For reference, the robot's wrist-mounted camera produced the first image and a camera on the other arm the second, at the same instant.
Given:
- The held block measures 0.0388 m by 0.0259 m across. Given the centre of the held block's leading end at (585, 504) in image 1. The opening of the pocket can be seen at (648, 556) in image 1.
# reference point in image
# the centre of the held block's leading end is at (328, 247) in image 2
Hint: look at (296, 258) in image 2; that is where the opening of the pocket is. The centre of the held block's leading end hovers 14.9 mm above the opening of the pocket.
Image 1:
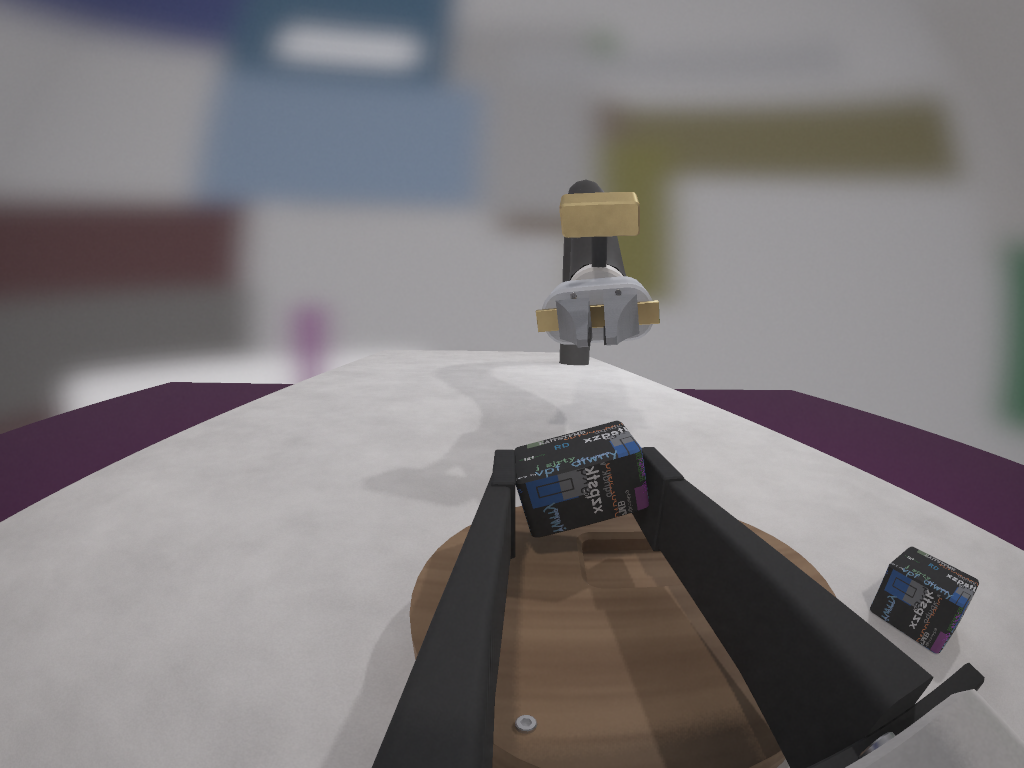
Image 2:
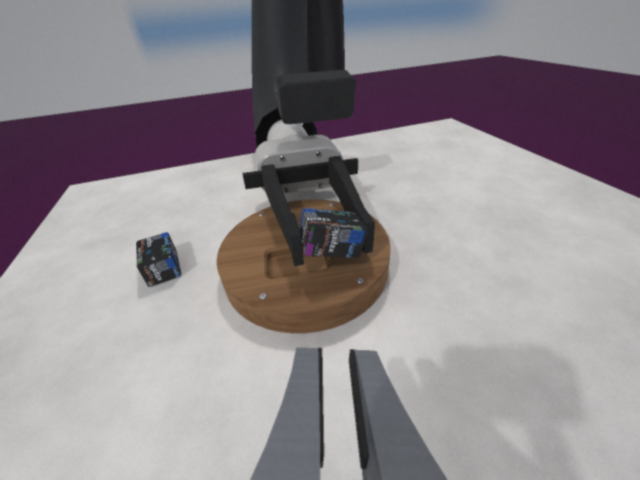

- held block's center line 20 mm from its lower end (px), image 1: (573, 453)
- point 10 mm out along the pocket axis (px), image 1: (652, 531)
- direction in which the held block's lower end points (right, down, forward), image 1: [0.26, 0.93, 0.25]
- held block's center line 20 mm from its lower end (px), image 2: (334, 220)
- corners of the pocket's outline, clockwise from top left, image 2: (266, 249), (322, 241), (330, 267), (267, 277)
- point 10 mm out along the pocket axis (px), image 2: (295, 248)
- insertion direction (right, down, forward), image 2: [0.06, 0.79, 0.61]
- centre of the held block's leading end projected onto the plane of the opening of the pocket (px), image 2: (329, 263)
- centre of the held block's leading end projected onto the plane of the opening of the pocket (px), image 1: (581, 541)

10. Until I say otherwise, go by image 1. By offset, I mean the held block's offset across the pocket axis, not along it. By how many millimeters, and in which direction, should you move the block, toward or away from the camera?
4.8 mm toward the camera

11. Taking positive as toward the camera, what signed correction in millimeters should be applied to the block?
+4.8 mm

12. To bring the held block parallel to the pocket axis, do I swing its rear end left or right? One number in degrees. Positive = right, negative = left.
14

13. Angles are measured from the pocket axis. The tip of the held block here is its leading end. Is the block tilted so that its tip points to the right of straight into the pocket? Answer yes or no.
yes

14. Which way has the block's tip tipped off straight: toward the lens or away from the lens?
Away from the lens, by 11°.

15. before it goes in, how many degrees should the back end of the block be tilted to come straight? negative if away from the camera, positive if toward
-11°

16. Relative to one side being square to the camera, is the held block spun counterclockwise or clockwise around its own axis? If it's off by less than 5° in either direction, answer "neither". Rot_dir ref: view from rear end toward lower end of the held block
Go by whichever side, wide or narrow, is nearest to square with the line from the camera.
neither

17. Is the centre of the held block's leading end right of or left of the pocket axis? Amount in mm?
left, 23.8 mm

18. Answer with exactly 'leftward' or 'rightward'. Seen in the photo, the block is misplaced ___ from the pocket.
leftward

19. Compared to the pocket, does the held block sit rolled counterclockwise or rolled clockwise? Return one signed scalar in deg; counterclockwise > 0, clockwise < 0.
4

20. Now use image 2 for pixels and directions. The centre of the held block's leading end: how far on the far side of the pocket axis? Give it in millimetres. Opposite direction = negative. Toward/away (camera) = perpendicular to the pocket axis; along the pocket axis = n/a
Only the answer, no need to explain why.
-8.6

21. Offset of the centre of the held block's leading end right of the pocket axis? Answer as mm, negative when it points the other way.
22.7
